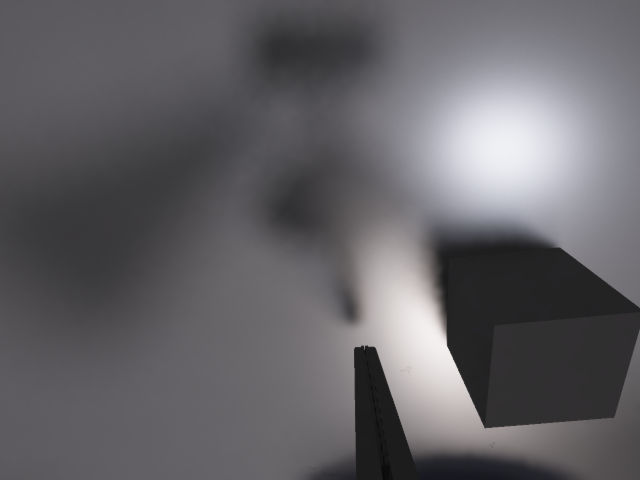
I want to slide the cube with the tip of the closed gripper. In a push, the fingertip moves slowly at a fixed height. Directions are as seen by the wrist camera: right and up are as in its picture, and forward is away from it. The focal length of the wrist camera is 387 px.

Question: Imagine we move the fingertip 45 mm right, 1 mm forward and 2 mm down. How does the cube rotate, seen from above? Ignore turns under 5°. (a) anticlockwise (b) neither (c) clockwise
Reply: a
